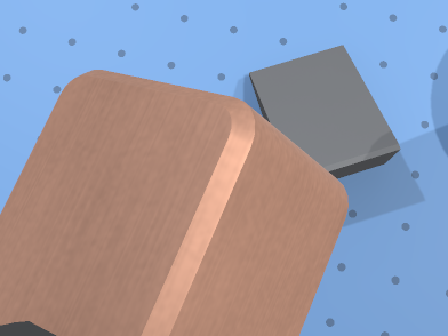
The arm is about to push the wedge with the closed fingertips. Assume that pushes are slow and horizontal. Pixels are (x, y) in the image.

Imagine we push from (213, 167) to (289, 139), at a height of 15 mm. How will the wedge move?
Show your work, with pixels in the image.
In the image, it goes mostly right.
The center of mass is at (324, 128). Projected to the push's height, it's at (326, 124).
The push's line passes through the center of mass.
Pushing right, through the center of mass, slides it with almost no turn.
Answer: It slides along with almost no turn.
